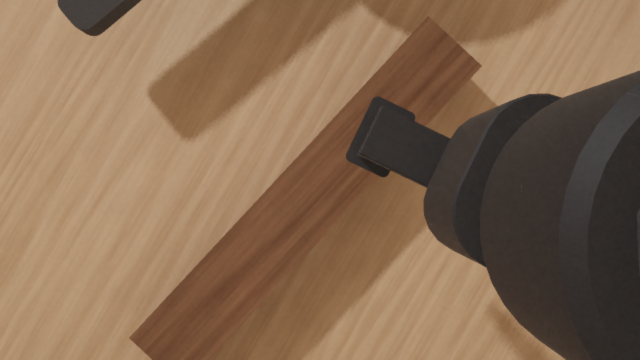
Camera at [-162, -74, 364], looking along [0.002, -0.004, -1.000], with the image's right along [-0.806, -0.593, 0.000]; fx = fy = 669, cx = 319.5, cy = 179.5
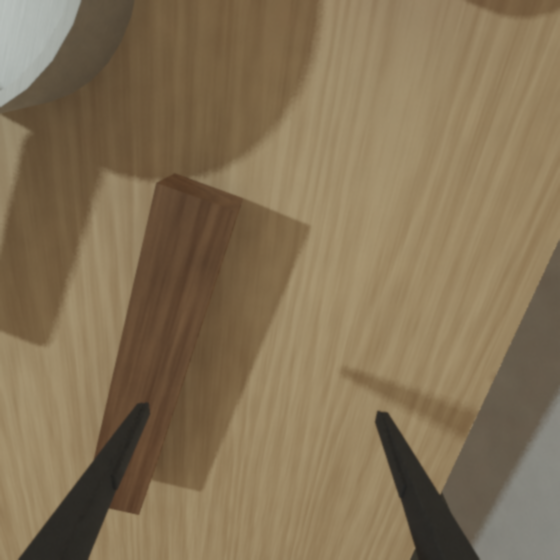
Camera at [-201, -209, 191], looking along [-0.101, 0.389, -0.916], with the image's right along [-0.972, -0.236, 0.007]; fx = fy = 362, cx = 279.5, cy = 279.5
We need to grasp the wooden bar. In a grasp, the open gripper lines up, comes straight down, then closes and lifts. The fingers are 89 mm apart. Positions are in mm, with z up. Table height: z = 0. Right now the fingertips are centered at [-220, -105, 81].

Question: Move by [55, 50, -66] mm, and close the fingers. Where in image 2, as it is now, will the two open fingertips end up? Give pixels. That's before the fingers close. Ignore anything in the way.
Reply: [84, 374] and [234, 379]

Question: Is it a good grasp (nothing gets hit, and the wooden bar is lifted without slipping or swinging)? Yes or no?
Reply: Yes

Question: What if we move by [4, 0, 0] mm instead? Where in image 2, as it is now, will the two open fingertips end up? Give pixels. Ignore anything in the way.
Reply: [139, 406] and [366, 414]

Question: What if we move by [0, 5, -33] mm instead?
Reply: [170, 365] and [355, 372]

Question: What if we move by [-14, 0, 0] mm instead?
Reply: [184, 414] and [407, 421]

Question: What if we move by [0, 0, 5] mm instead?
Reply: [145, 418] and [378, 426]

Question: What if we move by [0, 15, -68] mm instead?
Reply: [185, 341] and [337, 347]

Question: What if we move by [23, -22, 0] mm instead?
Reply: [92, 351] and [337, 361]

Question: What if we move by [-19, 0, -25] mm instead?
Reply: [209, 376] and [401, 383]

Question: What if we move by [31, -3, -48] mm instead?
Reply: [119, 322] and [296, 329]
